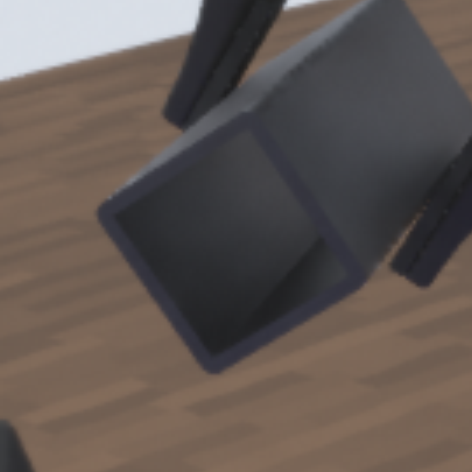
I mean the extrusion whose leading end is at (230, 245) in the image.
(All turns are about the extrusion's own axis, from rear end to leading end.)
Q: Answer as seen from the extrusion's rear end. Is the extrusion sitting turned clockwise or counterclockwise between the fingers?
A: Counterclockwise

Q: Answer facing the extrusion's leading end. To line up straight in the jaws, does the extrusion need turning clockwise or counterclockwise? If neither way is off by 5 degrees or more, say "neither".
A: Counterclockwise

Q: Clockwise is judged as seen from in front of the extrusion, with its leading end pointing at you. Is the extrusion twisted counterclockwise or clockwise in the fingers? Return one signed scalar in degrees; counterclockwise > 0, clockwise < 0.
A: -24

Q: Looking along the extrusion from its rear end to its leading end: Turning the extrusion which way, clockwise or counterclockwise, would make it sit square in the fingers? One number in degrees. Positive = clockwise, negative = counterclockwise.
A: +24

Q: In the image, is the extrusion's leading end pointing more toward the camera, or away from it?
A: Toward
